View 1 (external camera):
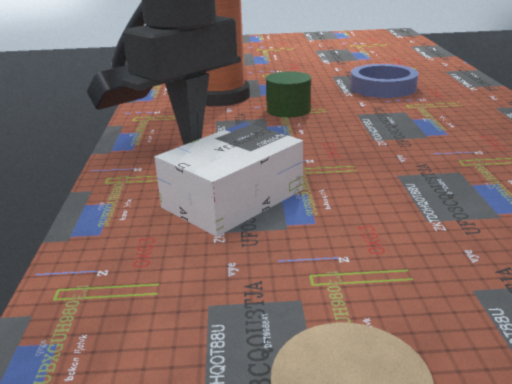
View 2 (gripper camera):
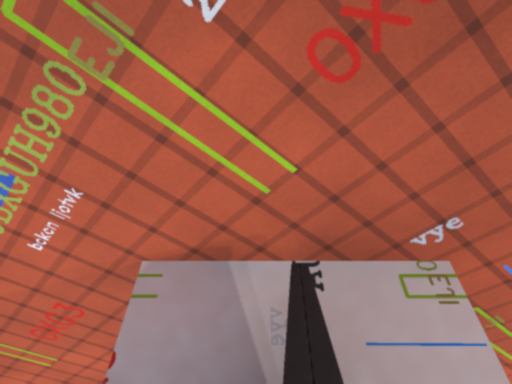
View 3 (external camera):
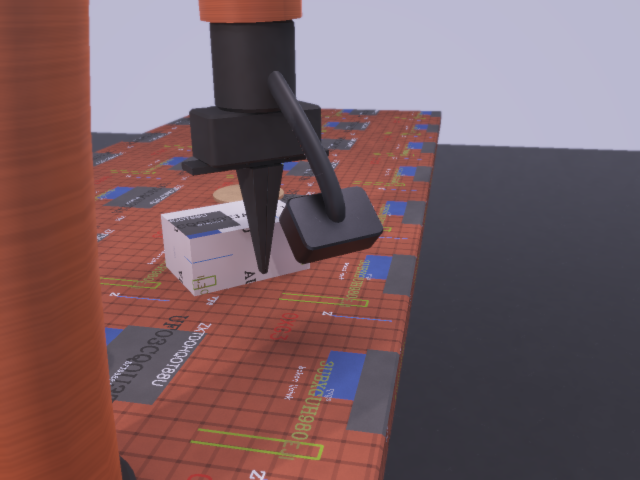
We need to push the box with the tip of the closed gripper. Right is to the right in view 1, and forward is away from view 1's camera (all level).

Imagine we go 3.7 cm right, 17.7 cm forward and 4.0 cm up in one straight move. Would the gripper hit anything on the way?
No
